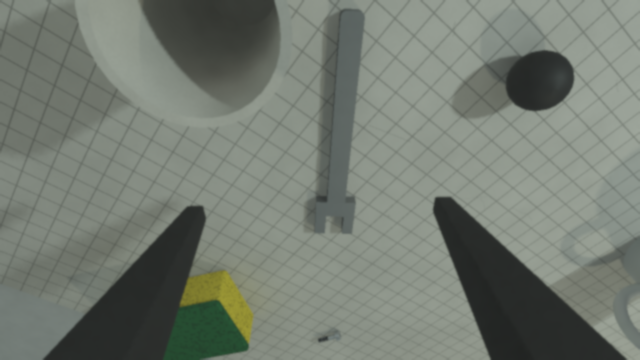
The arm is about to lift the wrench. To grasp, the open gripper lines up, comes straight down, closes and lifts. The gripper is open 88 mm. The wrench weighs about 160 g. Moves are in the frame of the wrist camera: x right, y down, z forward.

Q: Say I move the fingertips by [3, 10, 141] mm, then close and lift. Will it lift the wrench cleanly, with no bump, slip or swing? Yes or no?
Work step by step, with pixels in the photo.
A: Open fingertips: [266, 208] and [379, 204]
Their height above the table: 5 mm
Way in: clear.
The fingers overlap it by 3 mm from their tips.
Width at the pads: 31 mm
Once gripped, the pads press on it about 10° from head-on.
Weight: about 160 g
Center of mass: [340, 150], 48 mm horizontally from the middle of where it's gripped
The pads can hold that.
Answer: Yes

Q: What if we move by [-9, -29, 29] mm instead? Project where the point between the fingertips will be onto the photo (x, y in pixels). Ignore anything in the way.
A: [301, 141]
